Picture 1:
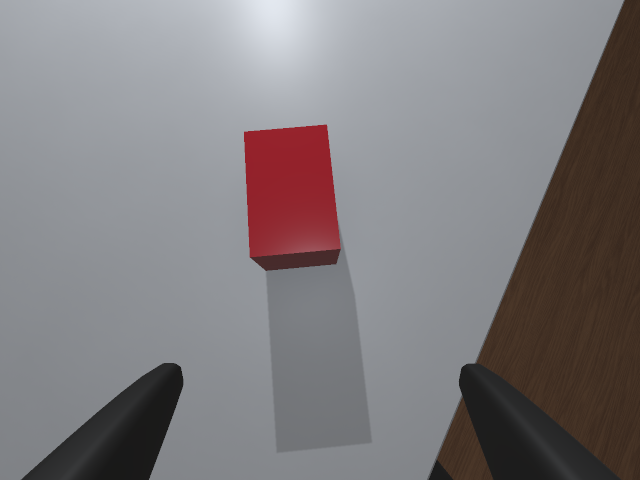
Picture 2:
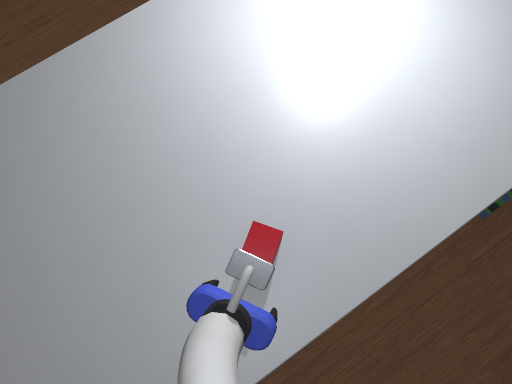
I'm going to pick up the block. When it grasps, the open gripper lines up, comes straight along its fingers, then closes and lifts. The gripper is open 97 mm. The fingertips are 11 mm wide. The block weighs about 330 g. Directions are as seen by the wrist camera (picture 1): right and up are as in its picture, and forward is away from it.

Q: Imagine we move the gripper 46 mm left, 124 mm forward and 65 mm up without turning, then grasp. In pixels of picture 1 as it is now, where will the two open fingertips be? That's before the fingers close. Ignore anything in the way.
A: [189, 215] and [323, 215]

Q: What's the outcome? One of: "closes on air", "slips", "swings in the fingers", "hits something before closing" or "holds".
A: hits something before closing
